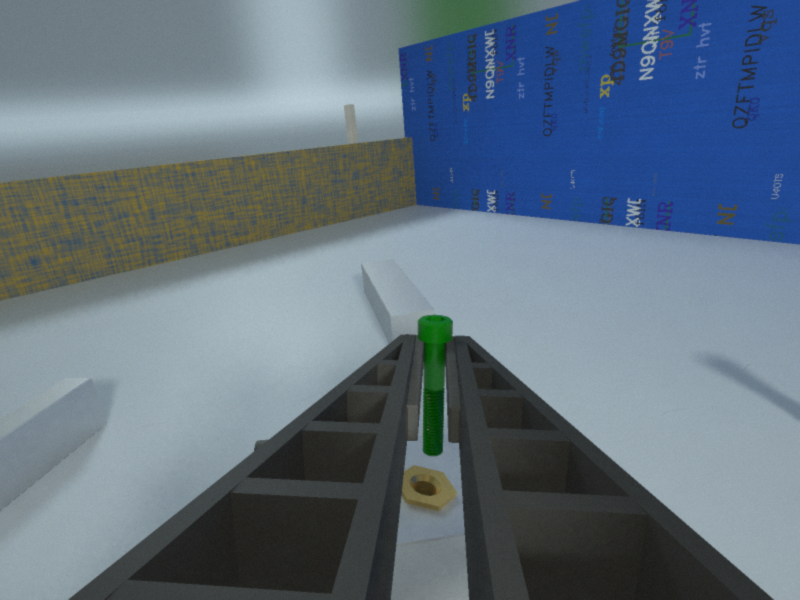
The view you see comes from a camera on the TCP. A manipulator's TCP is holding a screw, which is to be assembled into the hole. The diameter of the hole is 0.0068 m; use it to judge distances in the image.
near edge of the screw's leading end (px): (431, 456)
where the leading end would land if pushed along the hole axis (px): (425, 484)
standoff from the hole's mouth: 11.2 mm
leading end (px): (432, 451)
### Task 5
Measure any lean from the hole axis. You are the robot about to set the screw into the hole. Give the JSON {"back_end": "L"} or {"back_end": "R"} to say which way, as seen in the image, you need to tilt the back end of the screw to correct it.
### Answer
{"back_end": "R"}
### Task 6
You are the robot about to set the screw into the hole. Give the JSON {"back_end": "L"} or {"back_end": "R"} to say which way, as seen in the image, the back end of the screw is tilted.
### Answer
{"back_end": "L"}
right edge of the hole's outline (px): (437, 487)
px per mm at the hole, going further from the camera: 2.2
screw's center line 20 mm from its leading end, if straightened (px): (445, 387)
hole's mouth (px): (425, 484)
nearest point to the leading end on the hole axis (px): (432, 451)
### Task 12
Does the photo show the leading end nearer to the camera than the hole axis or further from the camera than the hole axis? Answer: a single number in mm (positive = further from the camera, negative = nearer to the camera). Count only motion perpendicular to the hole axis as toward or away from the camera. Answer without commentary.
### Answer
0.0
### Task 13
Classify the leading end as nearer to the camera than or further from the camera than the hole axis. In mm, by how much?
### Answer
0.0 mm
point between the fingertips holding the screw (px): (434, 348)
